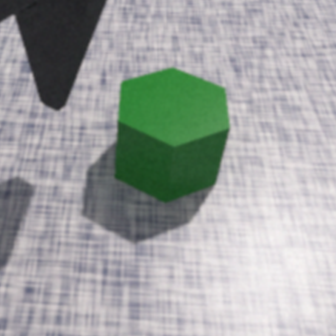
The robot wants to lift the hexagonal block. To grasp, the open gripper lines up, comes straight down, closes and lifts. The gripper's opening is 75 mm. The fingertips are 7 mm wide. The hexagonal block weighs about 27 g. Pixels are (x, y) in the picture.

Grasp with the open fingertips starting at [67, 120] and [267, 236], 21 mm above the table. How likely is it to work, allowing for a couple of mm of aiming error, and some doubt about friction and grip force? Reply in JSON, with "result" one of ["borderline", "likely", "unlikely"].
{"result": "unlikely"}
